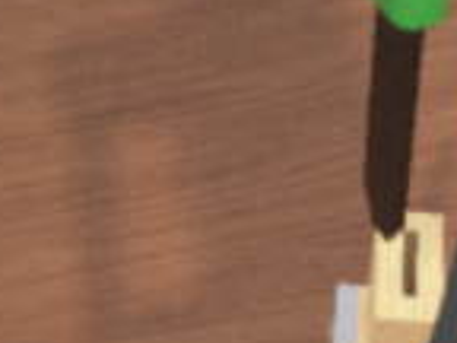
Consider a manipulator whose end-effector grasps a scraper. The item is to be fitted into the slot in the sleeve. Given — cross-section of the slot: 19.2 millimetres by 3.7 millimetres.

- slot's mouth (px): [410, 263]
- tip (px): [381, 232]
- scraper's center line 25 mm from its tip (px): [388, 141]
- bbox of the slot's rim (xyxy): [401, 229, 418, 298]
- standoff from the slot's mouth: 10.1 mm
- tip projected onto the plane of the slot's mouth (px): [377, 260]
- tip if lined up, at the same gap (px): [414, 235]
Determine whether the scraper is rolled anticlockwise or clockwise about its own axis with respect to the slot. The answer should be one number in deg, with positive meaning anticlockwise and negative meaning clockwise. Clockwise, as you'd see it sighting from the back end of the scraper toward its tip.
26
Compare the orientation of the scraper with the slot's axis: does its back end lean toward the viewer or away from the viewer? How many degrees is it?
away, 10 degrees
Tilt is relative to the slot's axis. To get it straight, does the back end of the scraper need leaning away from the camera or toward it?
Toward the camera
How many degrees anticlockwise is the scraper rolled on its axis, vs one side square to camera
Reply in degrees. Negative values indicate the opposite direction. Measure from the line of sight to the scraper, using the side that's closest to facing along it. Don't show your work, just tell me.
27
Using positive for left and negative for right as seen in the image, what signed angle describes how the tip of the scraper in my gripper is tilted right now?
-3°
